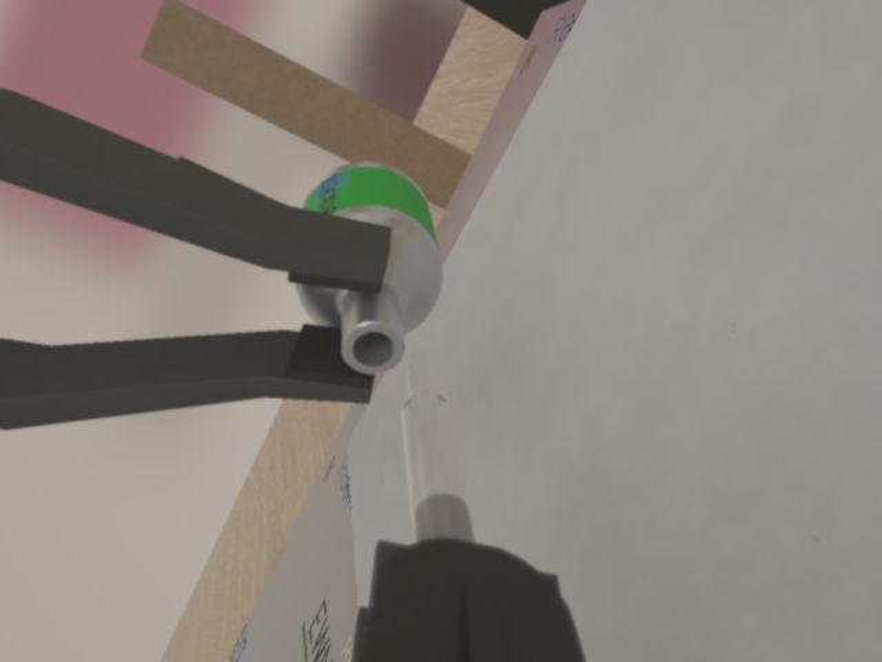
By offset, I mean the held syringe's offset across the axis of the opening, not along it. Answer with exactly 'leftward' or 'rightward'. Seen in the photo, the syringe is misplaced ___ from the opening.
rightward
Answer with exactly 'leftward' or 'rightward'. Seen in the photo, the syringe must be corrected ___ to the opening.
leftward
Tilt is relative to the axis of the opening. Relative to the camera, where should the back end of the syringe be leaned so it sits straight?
Away from the camera
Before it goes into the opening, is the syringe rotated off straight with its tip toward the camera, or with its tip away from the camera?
It's rotated with its tip away from the camera.
